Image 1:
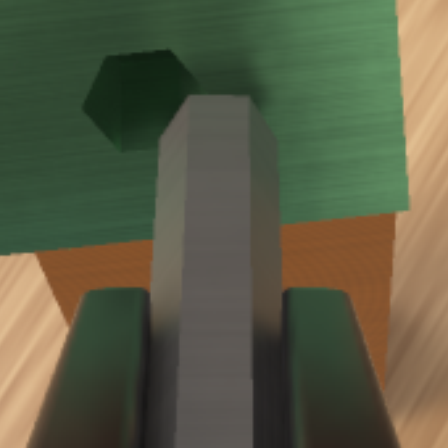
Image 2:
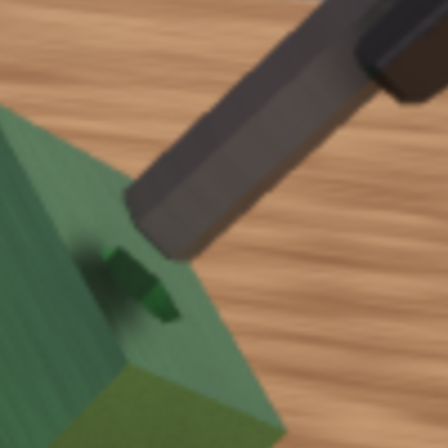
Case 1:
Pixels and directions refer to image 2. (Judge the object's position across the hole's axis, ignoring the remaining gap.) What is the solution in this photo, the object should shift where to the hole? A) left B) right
B
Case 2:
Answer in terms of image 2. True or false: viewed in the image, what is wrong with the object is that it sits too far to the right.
False
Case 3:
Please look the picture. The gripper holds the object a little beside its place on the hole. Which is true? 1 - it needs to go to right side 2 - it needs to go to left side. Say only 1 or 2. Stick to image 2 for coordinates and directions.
1
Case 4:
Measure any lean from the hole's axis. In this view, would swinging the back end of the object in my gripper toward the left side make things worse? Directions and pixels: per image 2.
No
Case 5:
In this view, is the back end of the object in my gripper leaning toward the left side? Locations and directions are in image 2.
No
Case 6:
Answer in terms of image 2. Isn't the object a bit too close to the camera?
No
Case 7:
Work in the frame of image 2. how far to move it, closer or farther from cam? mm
closer, 5.9 mm
